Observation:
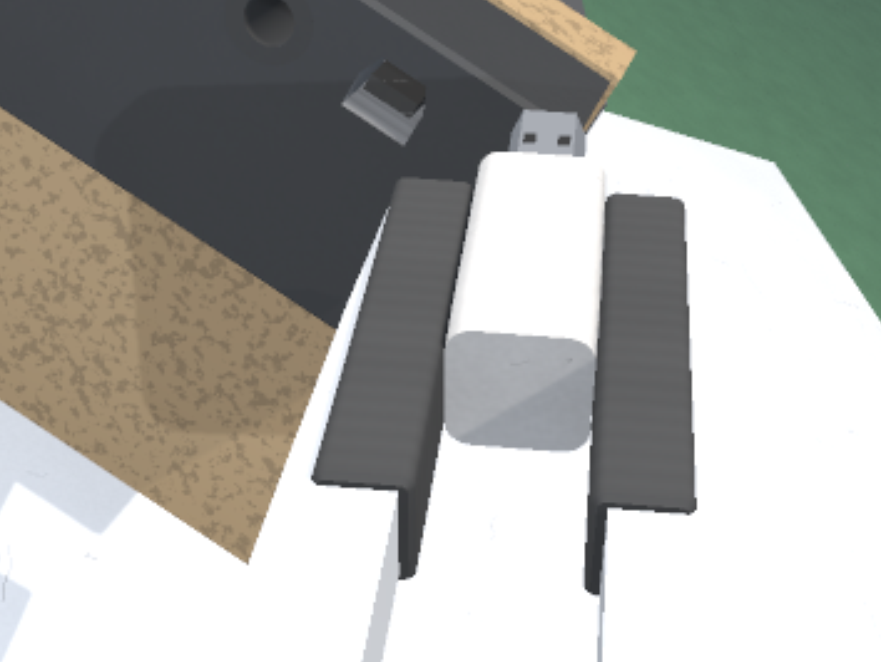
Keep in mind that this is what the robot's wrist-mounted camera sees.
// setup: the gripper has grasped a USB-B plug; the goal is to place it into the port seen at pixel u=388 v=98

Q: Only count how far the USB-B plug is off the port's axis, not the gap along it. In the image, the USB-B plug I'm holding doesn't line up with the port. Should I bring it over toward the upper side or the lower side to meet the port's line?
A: upper

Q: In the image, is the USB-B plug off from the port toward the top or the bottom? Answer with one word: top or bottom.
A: bottom

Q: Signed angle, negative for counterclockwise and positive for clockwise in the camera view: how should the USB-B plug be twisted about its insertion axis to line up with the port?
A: 27°

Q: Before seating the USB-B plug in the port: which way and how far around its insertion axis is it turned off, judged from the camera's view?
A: counterclockwise 27°

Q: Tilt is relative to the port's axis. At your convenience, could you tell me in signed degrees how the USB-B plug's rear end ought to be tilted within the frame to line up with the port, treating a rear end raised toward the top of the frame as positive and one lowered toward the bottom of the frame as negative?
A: +10°

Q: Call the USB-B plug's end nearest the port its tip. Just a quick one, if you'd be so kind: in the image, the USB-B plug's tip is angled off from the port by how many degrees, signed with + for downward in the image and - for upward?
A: -10°

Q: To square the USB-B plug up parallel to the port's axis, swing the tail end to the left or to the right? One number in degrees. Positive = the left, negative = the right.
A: 10

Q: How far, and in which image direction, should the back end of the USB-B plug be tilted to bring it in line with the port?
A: 10° to the left
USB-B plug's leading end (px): (548, 139)
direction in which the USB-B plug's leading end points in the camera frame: [0.06, -0.51, 0.86]
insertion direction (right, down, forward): [0.23, -0.33, 0.91]
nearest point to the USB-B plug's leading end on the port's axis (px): (370, 116)
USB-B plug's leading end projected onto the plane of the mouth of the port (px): (561, 120)
